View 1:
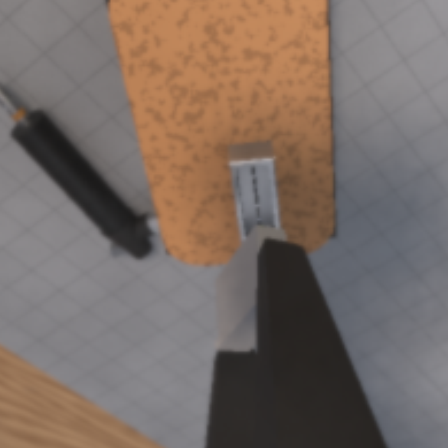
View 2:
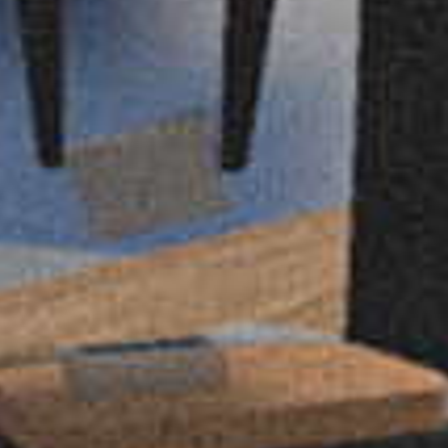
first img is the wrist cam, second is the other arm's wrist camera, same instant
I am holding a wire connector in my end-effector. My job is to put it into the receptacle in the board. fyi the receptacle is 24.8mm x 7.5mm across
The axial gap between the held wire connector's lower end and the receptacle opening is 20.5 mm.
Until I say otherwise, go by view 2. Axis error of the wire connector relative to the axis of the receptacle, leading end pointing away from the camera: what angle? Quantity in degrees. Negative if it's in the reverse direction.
8
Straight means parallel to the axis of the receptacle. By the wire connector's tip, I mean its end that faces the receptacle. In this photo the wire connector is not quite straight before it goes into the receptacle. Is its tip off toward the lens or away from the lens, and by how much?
Away from the lens, 8°
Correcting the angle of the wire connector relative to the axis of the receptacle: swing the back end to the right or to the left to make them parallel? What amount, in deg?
right, 17°
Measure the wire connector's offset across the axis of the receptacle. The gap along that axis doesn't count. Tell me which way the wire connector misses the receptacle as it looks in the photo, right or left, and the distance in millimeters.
Right, 2.6 millimeters
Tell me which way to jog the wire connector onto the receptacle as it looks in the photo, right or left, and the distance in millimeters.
Left, 2.6 millimeters
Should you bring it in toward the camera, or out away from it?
In toward the camera
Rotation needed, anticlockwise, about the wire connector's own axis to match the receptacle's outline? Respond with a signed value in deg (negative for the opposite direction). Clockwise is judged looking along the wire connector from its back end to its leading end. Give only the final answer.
27
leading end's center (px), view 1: (248, 255)
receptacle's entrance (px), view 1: (257, 209)
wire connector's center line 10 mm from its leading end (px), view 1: (251, 298)
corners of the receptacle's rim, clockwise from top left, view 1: (235, 167), (268, 164), (277, 247), (247, 250)
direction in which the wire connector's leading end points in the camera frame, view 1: [-0.09, -0.87, 0.49]
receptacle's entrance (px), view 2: (145, 345)
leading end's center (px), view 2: (161, 223)
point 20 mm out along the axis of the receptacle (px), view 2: (146, 229)
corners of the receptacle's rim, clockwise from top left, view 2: (70, 347), (199, 336), (219, 344), (86, 355)
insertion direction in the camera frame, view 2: [0.00, 0.96, 0.27]
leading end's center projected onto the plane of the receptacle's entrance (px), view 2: (160, 341)
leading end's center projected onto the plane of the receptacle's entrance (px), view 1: (244, 196)
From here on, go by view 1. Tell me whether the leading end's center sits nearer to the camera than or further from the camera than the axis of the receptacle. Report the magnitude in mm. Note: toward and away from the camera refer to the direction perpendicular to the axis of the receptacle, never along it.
nearer, 3.9 mm
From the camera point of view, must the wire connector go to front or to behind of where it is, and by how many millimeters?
To behind, 3.9 mm
